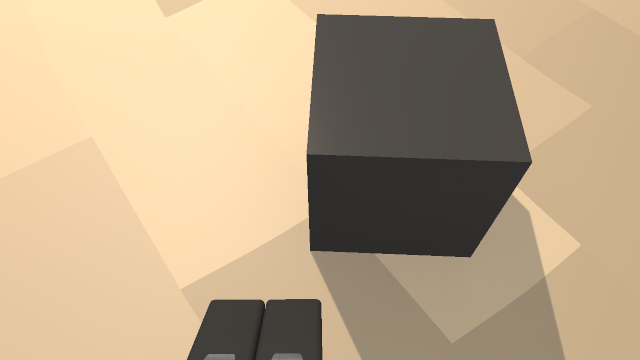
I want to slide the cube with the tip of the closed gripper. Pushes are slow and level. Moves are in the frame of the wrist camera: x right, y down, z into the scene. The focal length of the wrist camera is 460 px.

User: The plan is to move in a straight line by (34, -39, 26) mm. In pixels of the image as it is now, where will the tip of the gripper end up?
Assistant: (413, 129)

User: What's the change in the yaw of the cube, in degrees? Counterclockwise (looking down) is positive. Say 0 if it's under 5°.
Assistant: 0

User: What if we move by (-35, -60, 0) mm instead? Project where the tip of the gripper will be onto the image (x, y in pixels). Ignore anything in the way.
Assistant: (86, 4)
